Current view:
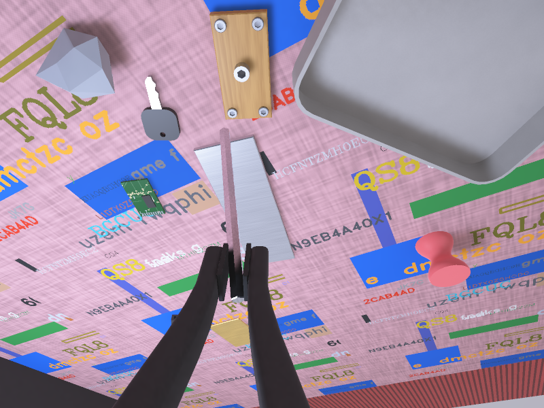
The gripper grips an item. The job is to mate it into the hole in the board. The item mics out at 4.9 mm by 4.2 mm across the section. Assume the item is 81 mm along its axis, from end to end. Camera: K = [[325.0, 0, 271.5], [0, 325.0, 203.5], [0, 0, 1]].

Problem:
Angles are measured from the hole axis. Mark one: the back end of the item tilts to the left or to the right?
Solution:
right
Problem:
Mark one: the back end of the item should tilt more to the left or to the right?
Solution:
left
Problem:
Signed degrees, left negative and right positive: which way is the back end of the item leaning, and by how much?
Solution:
+9°
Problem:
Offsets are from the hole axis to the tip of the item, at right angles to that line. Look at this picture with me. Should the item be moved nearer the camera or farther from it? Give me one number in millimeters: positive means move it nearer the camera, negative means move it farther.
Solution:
+1.6 mm
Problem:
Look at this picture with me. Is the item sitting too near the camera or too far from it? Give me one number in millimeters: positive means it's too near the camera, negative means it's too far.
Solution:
-1.6 mm
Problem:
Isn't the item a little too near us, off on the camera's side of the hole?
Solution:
No
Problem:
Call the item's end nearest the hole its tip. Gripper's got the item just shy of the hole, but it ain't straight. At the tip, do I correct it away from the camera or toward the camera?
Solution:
Away
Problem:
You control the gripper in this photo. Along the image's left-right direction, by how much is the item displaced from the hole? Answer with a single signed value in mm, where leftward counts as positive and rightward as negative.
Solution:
+3.9 mm
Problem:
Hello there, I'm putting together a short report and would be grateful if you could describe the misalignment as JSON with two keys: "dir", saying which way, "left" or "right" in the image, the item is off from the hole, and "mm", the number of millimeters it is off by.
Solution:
{"dir": "left", "mm": 3.9}
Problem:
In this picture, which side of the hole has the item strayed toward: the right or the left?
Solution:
It has strayed toward the left.
